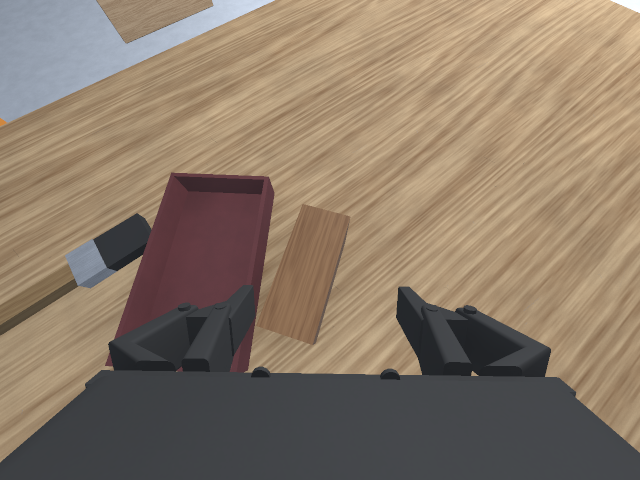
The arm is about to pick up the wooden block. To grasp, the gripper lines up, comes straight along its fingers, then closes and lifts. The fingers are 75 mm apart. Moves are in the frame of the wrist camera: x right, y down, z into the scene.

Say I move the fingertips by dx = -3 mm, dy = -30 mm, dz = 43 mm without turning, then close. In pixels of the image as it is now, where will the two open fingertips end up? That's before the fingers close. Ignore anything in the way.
(267, 244) and (374, 244)

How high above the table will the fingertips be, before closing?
66 mm

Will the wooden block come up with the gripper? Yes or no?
No
